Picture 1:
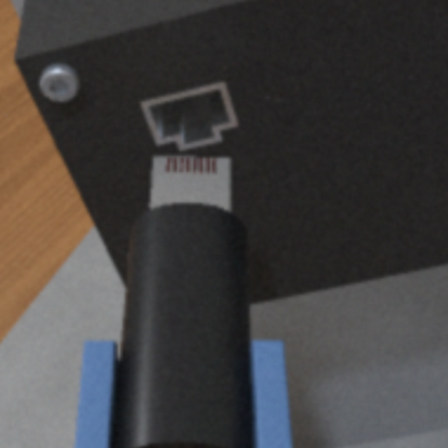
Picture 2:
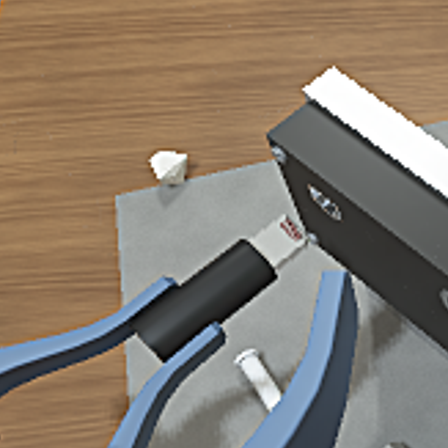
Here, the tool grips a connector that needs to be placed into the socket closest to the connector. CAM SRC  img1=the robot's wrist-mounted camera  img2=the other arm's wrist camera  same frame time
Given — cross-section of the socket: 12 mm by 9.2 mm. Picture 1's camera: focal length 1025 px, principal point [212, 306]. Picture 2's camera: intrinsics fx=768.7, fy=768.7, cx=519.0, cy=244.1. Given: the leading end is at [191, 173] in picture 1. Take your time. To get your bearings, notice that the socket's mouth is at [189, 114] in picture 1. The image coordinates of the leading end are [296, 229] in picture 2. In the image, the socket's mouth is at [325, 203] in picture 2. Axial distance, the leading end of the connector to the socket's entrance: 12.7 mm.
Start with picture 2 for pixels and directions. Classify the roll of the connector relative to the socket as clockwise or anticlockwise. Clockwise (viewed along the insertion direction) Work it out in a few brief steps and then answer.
Across its leading end, its midline runs from [284, 217] to [309, 242]
Matched to the socket, that would run from [285, 219] to [308, 239]
So it's rolled about 16° clockwise
=> clockwise
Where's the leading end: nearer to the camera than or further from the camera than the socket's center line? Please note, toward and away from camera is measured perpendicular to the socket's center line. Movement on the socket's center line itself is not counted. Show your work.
Picture 2: leading end at [296, 229], socket at [325, 203]
Picture 1: leading end at [191, 173], socket at [189, 114]
Let g be the gap along the axis, d the offset away from picture 2's camera, and s the offset downward in picture 2
s ≈ 0.6 mm
In picture 2 it looks 12.7 mm out along the axis: 0.96 g + 0.27 d = 12.7
In picture 1 it looks 9.0 mm out along the axis: 0.6 g + 0.77 d + 0.24 s = 9.0
Solving: g = 12.8 mm, d = 1.5 mm
=> further
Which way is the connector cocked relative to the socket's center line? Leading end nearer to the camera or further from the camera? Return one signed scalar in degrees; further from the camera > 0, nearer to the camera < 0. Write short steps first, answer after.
If it were straight, the connector would be seen about 77° from end-on
It's seen about 76° from end-on
Its back end leans 77 - 76 = 1° nearer to the camera, so its leading end points further from the camera
=> 1
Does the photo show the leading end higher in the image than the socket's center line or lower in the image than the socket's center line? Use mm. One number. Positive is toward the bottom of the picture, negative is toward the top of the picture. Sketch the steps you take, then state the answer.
Leading end at [296, 229], socket at [325, 203]
Gap along the axis ≈ 12.7 mm
Pushed straight in, it lands at [325, 205]
Its miss has a component of 1.8 px toward the bottom of the picture
Scale that way ≈ 3.05 px/mm
Offset = 1.8 / 3.05 = 0.6 mm
=> 0.6
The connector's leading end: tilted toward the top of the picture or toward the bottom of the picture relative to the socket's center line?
down
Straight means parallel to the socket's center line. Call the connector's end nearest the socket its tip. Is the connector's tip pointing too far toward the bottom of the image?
Yes
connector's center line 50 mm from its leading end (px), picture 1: [183, 432]
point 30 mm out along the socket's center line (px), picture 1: [192, 241]
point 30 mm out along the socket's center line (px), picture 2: [255, 262]
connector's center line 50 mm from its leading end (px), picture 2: [167, 331]
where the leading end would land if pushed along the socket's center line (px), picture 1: [190, 123]
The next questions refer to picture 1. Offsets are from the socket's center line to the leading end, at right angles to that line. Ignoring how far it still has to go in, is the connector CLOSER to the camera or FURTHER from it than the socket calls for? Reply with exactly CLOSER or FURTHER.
FURTHER
